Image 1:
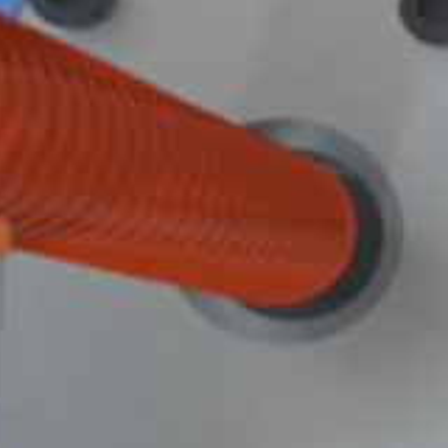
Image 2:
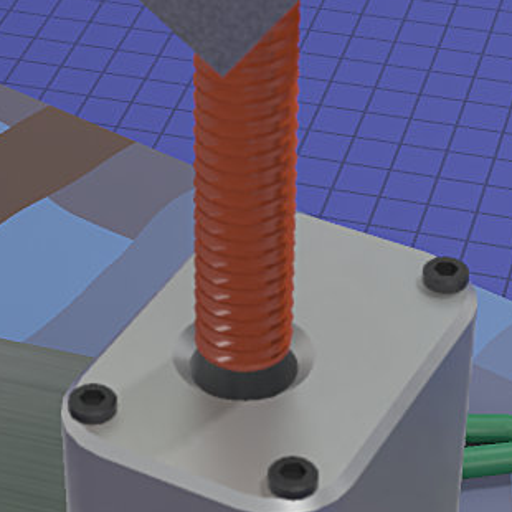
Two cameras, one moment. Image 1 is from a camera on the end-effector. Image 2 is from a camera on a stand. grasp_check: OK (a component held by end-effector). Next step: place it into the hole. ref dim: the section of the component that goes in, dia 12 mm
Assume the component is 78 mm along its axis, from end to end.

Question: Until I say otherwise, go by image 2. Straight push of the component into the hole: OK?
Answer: Yes. It's lined up and straight, so slide it straight in.
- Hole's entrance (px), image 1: (284, 231)
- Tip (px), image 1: (276, 228)
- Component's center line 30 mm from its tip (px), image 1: (102, 168)
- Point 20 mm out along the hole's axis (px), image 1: (179, 194)
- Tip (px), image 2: (243, 343)
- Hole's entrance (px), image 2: (243, 353)
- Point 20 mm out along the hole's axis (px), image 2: (244, 221)
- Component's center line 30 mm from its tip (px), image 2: (245, 137)
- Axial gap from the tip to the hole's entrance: 1.7 mm
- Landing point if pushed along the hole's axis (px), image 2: (243, 353)
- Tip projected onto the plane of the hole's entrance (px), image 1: (284, 231)
